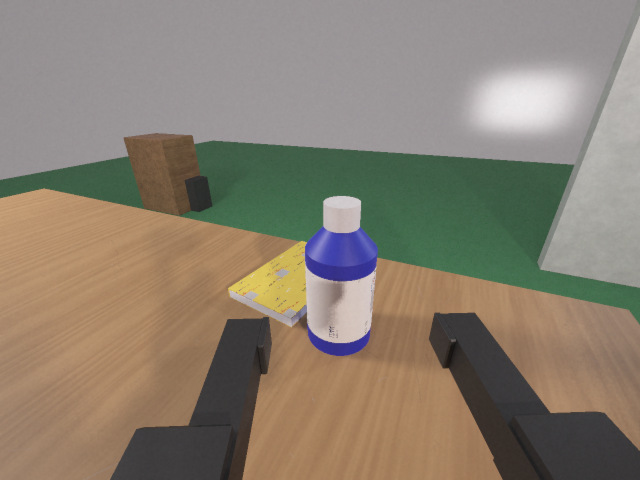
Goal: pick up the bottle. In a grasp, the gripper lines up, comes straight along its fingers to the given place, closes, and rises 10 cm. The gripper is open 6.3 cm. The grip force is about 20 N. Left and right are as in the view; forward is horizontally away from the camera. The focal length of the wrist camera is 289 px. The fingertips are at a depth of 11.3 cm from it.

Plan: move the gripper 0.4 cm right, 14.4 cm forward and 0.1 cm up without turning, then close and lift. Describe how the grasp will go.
It's held firmly, and lifts cleanly.

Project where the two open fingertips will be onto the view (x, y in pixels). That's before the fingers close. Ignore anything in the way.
(302, 203) and (377, 201)

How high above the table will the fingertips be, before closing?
11.9 cm
